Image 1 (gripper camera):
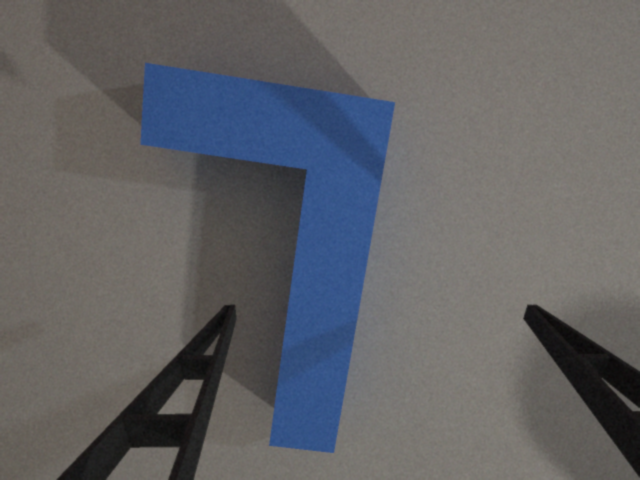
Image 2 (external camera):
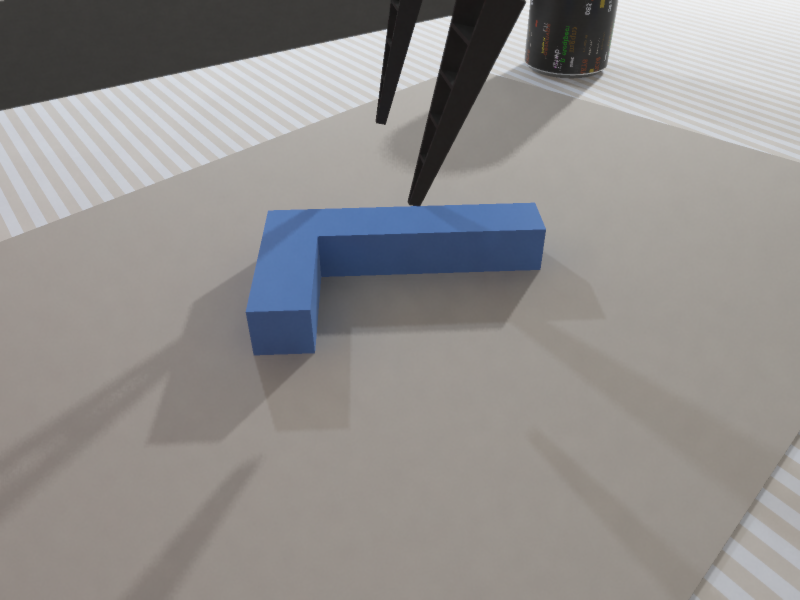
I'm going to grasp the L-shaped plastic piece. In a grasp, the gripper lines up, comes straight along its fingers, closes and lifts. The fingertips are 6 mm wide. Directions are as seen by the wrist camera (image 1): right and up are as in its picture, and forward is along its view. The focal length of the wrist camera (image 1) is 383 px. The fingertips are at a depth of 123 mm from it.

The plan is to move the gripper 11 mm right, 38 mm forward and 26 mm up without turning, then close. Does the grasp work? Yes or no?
Yes

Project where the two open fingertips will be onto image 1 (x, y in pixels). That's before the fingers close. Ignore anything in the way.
(281, 232) and (502, 233)

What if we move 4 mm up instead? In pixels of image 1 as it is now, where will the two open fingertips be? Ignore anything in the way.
(235, 299) and (525, 299)

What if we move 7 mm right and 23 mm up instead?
(256, 238) and (545, 239)

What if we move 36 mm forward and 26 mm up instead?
(254, 231) and (479, 231)

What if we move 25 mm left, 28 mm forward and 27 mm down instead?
(186, 366) and (423, 365)

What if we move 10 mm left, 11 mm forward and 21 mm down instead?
(214, 365) and (481, 364)
